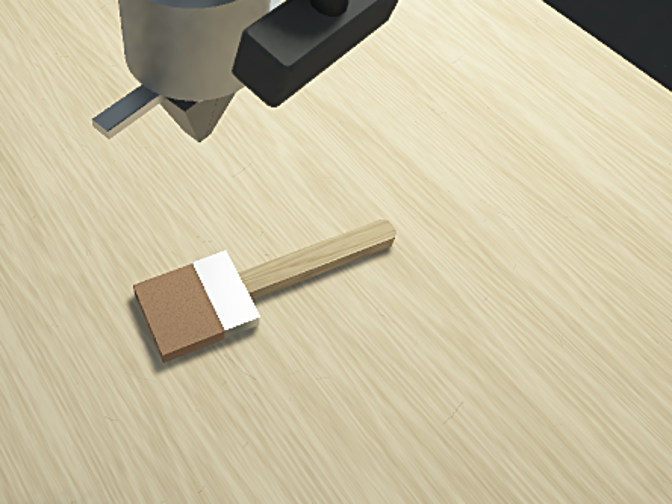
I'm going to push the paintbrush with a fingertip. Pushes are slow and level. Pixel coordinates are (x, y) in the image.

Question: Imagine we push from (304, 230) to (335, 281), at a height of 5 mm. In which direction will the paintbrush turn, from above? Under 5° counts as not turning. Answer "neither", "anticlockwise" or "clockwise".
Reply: clockwise
